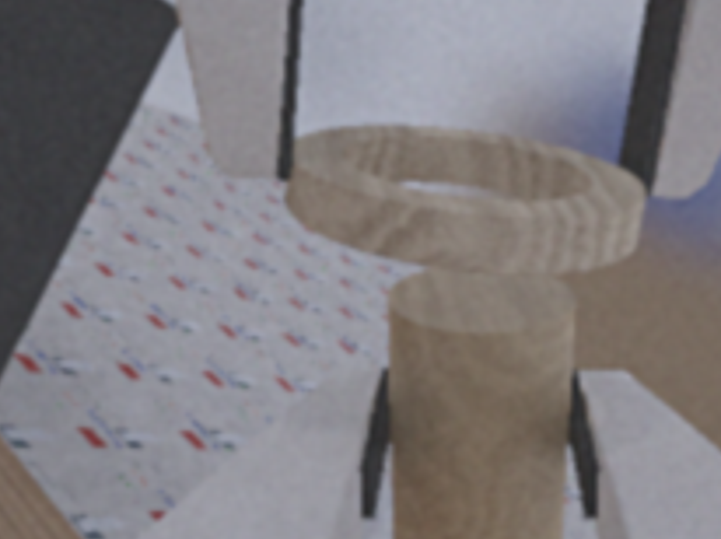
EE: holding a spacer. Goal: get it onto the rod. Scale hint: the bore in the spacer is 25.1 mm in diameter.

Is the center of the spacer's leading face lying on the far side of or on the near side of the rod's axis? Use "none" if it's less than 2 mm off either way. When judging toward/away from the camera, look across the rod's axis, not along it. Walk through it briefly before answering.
Leading end at (461, 216), rod at (481, 295)
Gap along the axis ≈ 13.7 mm
Pushed straight on, it lands at (461, 340)
Its miss has a component of 44.4 px to the near side
Scale that way ≈ 3.47 px/mm
Offset = 44.4 / 3.47 = 12.8 mm
Answer: near side
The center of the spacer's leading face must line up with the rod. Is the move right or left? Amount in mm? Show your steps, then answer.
Leading end at (461, 216), rod at (481, 295)
Gap along the axis ≈ 13.7 mm
Pushed straight on, it lands at (461, 340)
Its miss has a component of 19.6 px left
Scale that way ≈ 8.99 px/mm
Offset = 19.6 / 8.99 = 2.2 mm
Answer: right, 2.2 mm
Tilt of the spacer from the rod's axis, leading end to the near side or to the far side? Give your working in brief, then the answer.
If it were straight, the spacer would be seen about 73° from end-on
It's seen about 74° from end-on
Its rear end leans 74 - 73 = 1° to the far side, so its leading end points to the near side
Answer: near side
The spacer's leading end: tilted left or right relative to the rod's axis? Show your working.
Leading end at (461, 216)
10 mm back along its center line: (473, 118)
If it were straight, that would be at (462, 118)
The difference has a component of 11.3 px right
At about 10.23 px/mm, that's 11.3 / 10.23 = 1.1 mm
Its rear end leans asin(1.1 / 10) = 6° that way, so its leading end points left
Answer: left
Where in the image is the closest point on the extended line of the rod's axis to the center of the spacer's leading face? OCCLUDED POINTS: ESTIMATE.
(482, 182)
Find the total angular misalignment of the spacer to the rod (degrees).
7°
